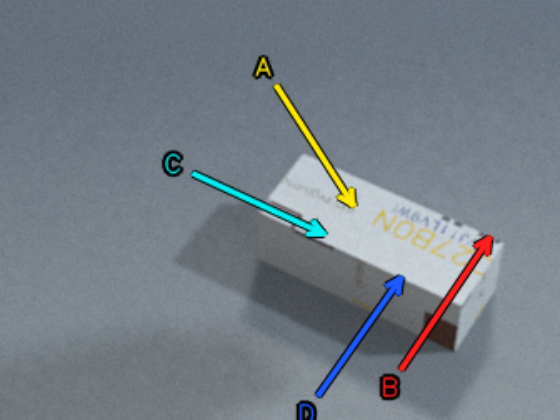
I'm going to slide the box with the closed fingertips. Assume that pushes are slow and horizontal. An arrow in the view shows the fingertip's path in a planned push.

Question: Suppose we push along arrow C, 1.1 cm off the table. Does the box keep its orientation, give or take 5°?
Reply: Yes.
